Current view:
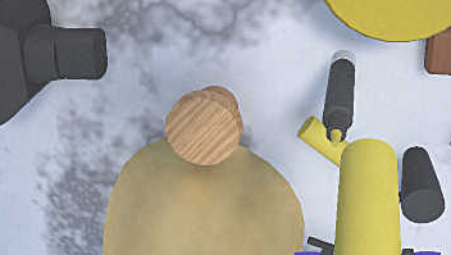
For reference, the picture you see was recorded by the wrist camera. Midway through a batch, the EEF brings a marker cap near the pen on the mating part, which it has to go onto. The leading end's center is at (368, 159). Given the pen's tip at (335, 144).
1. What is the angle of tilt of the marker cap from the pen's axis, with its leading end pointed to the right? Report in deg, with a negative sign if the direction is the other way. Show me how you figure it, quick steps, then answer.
Leading end at (368, 159)
20 mm back along its center line: (367, 223)
If it were straight, that would be at (369, 213)
The difference has a component of 0.7 px to the left
At about 4.88 px/mm, that's 0.7 / 4.88 = 0.1 mm
Its rear end leans asin(0.1 / 20) = 0° that way
So: 0
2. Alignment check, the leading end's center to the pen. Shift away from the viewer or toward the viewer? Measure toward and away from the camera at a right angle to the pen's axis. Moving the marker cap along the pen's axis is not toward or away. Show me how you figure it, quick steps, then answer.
Leading end at (368, 159), pen at (335, 144)
Gap along the axis ≈ 41.3 mm
Pushed straight on, it lands at (367, 86)
Its miss has a component of 59.6 px toward the viewer
Scale that way ≈ 2.7 px/mm
Offset = 59.6 / 2.7 = 22.1 mm
So: away
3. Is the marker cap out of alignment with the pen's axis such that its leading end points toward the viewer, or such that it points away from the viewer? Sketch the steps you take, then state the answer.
Leading end at (368, 159)
20 mm back along its center line: (367, 223)
If it were straight, that would be at (369, 213)
The difference has a component of 10.0 px away from the viewer
At about 3.69 px/mm, that's 10.0 / 3.69 = 2.7 mm
Its rear end leans asin(2.7 / 20) = 8° that way, so its leading end points toward the viewer
So: toward
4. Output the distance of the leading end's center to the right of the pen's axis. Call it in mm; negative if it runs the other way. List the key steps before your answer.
Leading end at (368, 159), pen at (335, 144)
Gap along the axis ≈ 41.3 mm
Pushed straight on, it lands at (367, 86)
Its miss has a component of 29.5 px to the right
Scale that way ≈ 3.12 px/mm
Offset = 29.5 / 3.12 = 9.5 mm
So: 9.5
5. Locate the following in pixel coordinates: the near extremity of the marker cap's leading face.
(370, 137)
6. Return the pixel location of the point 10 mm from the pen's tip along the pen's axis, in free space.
(333, 160)
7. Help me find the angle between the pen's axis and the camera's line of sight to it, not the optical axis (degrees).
32°
